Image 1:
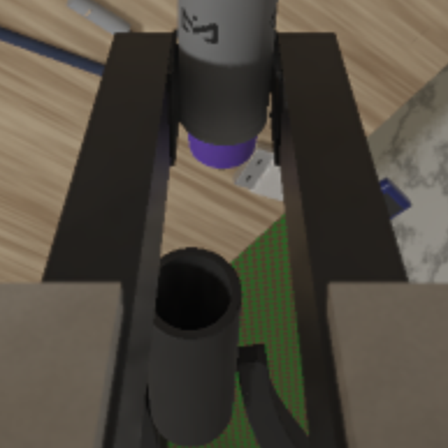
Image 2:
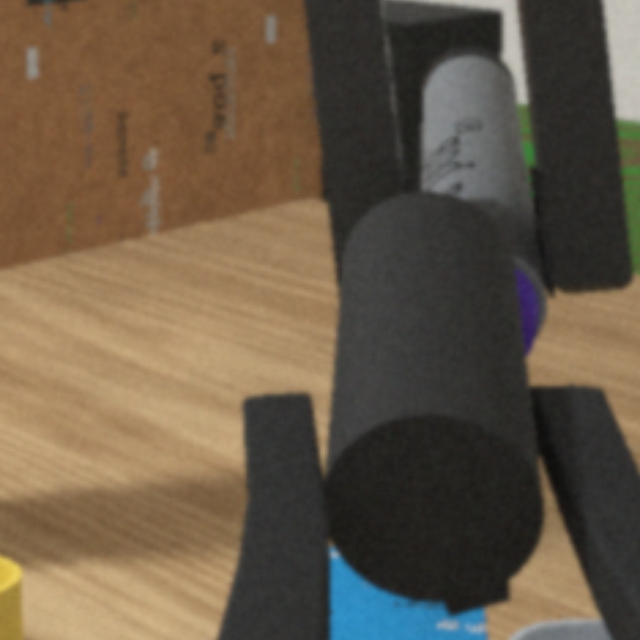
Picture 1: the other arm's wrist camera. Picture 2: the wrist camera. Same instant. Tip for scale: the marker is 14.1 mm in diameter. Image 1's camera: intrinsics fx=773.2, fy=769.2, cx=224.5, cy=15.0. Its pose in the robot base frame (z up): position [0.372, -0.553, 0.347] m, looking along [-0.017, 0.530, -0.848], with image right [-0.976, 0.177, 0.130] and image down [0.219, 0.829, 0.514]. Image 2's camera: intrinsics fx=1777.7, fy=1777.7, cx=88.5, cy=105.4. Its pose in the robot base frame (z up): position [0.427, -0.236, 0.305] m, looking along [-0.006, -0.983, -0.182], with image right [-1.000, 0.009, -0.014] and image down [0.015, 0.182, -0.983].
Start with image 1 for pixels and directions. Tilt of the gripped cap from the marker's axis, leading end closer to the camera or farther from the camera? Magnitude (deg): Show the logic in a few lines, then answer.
Leading end at (191, 291)
30 mm back along its center line: (191, 363)
If it were straight, that would be at (190, 371)
The difference has a component of 8.2 px farther from the camera
At about 4.51 px/mm, that's 8.2 / 4.51 = 1.8 mm
Its rear end leans asin(1.8 / 30) = 3° that way, so its leading end points closer to the camera
Answer: closer, 3 deg
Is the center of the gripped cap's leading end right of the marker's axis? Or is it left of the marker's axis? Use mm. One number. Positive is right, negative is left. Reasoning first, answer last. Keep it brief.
Leading end at (191, 291), marker at (221, 161)
Gap along the axis ≈ 16.7 mm
Pushed straight on, it lands at (191, 237)
Its miss has a component of 28.3 px left
Scale that way ≈ 5.37 px/mm
Offset = 28.3 / 5.37 = 5.3 mm
Answer: -5.3
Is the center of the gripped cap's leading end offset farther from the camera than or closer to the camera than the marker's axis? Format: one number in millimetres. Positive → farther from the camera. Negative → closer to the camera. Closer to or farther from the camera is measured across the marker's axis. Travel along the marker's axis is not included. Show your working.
Image 1: leading end at (191, 291), marker at (221, 161)
Image 2: leading end at (427, 268), marker at (486, 347)
Let g be the gap along the axis, d the offset away from image 1's camera, and s the offset to the right in image 1
s ≈ -5.3 mm
In image 1 it looks 24.6 mm out along the axis: 0.67 g - 0.75 d - 0.02 s = 24.6
In image 2 it looks -9.2 mm out along the axis: 0.41 g + 0.91 d - 0.04 s = -9.2
Solving: g = 16.6 mm, d = -17.8 mm
Answer: -17.8
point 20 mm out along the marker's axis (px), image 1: (218, 225)
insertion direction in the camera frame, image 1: [0.03, -0.79, -0.61]
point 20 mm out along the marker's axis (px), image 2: (491, 420)
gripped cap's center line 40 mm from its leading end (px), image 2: (431, 452)
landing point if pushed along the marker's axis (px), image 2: (428, 217)
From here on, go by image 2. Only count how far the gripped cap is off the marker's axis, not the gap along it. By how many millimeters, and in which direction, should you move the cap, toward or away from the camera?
17.5 mm away from the camera
